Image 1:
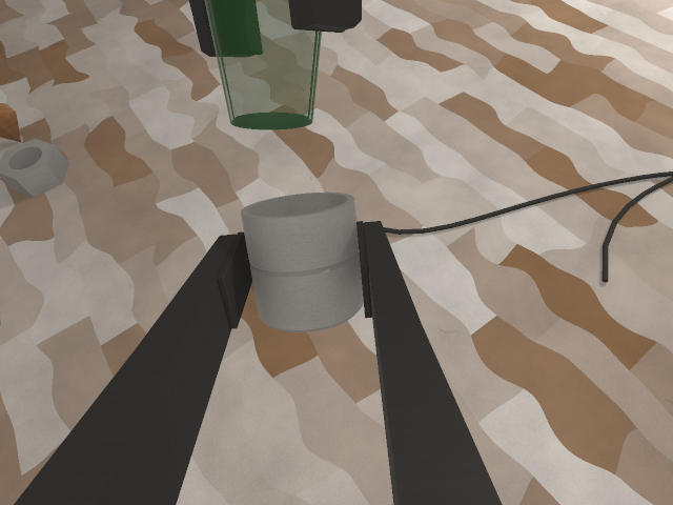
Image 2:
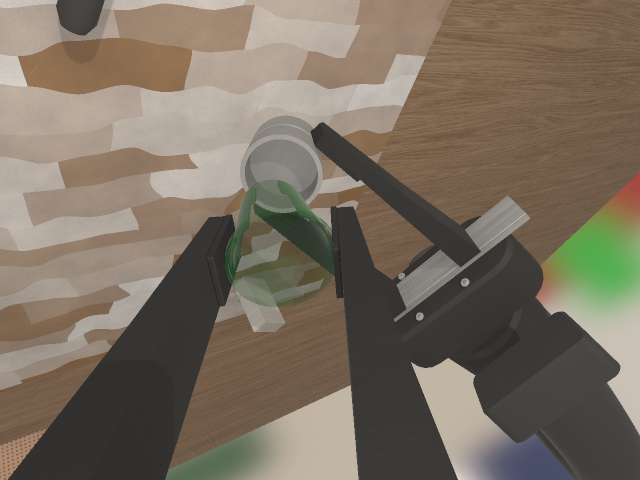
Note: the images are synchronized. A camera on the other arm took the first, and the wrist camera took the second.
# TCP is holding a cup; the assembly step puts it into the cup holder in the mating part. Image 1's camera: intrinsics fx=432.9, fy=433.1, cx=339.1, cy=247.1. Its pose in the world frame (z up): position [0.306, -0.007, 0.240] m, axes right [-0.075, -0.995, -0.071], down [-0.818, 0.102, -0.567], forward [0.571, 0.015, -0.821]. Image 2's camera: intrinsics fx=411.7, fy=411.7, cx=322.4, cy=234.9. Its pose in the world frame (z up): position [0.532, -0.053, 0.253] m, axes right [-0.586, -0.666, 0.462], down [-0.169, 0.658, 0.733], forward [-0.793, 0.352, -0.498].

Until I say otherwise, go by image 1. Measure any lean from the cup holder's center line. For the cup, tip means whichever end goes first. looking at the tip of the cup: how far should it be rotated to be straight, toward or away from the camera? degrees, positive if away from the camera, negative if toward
-10°
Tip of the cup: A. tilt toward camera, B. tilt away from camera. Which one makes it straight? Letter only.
A
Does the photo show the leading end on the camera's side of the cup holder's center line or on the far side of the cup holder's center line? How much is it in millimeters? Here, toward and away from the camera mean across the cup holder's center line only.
camera's side, 1.1 mm
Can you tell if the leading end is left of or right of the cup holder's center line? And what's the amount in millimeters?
left, 4.5 mm
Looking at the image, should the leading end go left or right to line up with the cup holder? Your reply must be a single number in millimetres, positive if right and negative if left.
+4.5
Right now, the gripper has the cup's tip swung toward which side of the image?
Left
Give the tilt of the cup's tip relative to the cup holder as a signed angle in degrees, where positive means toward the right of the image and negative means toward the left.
-5°
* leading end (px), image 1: (272, 121)
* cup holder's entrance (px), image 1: (297, 203)
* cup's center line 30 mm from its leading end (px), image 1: (266, 10)
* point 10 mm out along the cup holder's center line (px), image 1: (293, 173)
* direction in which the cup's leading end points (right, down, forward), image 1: [-0.01, 0.90, 0.44]
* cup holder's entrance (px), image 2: (281, 175)
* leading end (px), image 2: (272, 208)
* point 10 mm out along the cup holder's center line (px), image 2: (279, 183)
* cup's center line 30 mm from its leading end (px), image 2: (280, 247)
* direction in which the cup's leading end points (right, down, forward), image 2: [-0.20, -0.48, 0.85]
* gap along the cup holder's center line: 26.5 mm
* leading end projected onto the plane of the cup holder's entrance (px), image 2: (278, 184)
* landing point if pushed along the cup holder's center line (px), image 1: (284, 206)
